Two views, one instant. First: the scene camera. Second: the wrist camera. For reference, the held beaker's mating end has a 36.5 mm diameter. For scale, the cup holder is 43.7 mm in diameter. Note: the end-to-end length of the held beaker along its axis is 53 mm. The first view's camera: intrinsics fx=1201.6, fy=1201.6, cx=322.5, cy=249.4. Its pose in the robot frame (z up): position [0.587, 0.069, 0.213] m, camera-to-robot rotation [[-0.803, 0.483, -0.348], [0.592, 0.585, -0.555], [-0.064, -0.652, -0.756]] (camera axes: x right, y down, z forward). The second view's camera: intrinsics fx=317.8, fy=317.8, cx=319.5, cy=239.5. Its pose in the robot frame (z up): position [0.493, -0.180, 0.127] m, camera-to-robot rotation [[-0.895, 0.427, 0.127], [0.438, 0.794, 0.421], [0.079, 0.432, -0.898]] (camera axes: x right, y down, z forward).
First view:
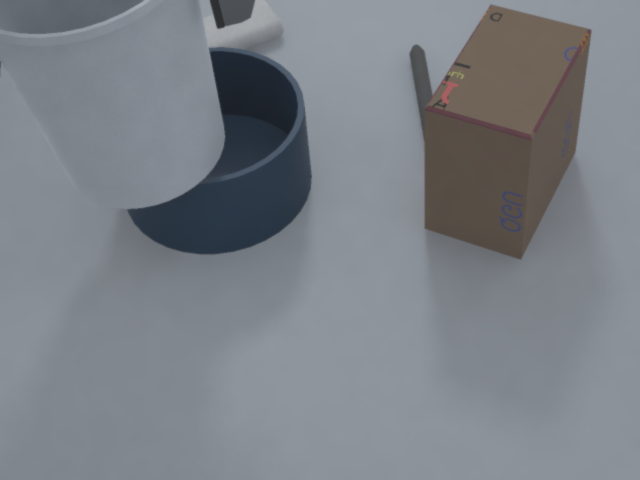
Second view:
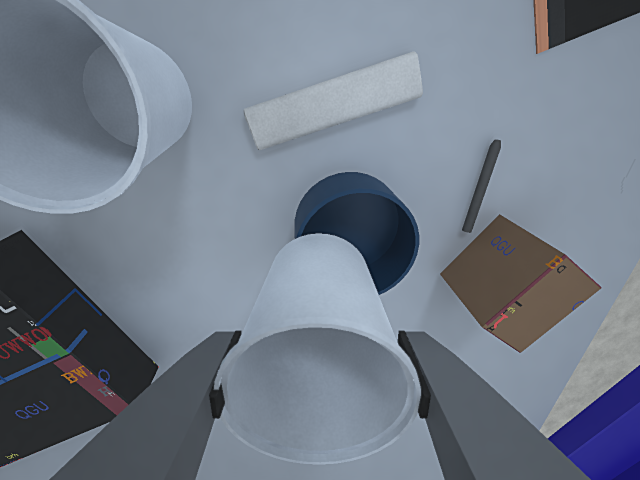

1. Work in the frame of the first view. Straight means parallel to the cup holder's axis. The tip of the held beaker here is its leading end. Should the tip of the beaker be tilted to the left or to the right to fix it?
The tip should be tilted to the left.
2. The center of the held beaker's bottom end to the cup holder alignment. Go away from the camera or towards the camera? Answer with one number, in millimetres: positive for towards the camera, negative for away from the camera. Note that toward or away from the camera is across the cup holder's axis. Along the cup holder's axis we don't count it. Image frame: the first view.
-9.7
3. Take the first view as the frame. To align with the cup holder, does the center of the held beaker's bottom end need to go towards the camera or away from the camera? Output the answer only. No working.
away
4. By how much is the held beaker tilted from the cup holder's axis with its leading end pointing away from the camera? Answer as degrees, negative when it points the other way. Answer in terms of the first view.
0
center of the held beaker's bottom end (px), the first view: [145, 147]
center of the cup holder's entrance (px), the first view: [204, 111]
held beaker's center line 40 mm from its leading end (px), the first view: [93, 9]
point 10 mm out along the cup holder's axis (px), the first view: [198, 79]
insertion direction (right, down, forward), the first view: [0.06, 0.65, 0.76]
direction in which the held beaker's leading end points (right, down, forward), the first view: [0.15, 0.63, 0.76]
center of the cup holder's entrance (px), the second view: [357, 249]
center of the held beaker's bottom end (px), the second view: [319, 277]
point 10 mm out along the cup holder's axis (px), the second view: [363, 262]
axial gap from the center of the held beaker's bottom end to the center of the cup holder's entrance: 1.7 mm
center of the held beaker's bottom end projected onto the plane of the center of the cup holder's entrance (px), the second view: [319, 274]
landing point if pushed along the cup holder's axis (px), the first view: [146, 153]
